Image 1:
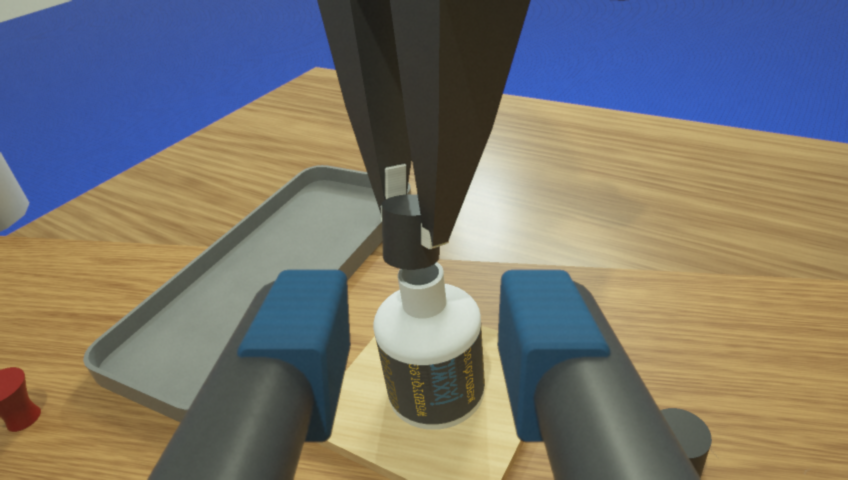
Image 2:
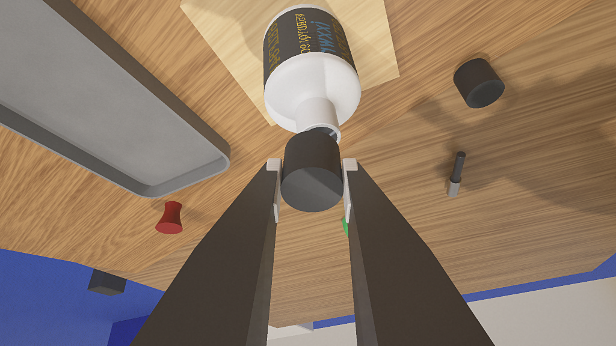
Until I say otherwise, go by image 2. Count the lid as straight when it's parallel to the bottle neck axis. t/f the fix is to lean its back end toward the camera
false

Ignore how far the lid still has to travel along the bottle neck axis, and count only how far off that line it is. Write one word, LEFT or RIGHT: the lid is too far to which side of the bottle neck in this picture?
LEFT

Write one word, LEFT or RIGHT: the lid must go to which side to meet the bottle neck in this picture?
RIGHT

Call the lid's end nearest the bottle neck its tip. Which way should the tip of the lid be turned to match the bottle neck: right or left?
Left

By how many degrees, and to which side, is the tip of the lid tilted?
5° to the right
